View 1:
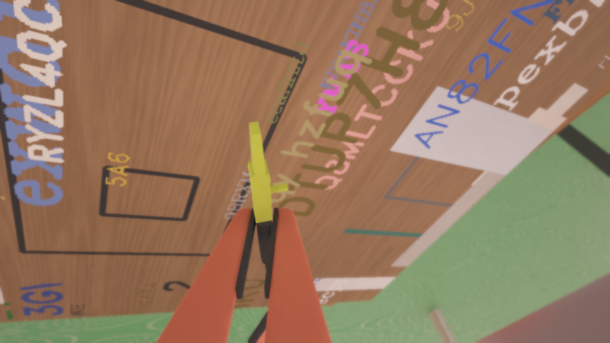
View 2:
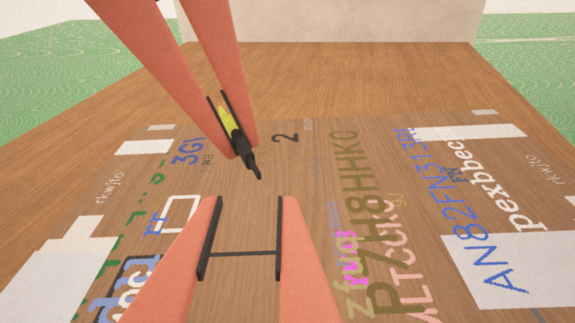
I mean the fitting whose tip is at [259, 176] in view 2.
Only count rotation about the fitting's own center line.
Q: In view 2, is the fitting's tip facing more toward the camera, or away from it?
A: Toward
